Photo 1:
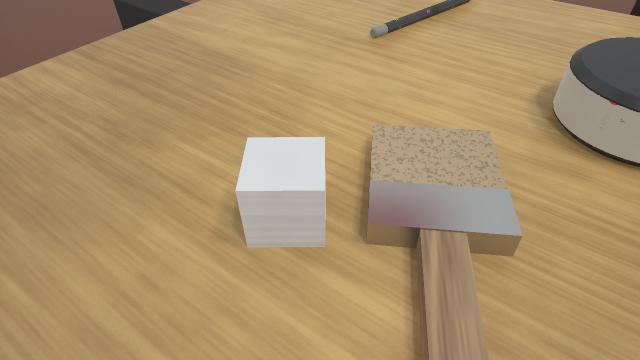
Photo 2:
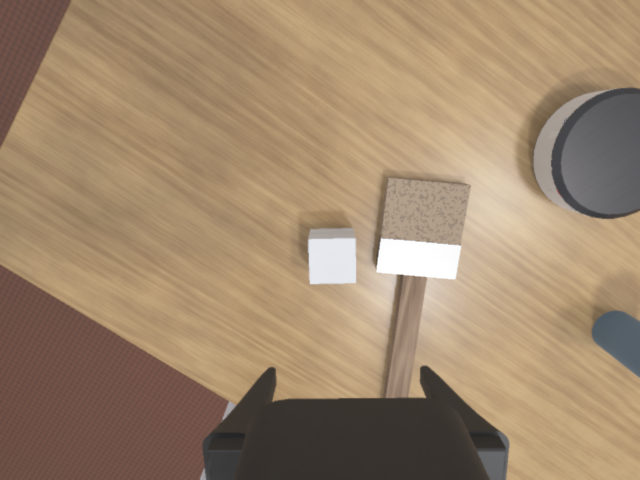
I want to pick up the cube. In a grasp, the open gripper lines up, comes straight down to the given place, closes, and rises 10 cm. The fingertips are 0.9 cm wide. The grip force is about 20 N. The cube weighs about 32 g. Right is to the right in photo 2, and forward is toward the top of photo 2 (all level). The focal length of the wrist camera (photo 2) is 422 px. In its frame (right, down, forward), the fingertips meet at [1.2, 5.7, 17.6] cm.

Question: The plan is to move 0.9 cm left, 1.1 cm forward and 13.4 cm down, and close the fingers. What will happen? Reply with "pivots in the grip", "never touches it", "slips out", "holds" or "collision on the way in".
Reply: holds

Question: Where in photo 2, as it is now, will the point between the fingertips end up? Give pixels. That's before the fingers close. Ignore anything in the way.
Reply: [327, 257]

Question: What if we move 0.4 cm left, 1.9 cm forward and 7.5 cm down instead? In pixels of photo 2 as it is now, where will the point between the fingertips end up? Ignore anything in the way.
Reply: [335, 273]

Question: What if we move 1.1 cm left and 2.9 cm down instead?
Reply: [321, 341]
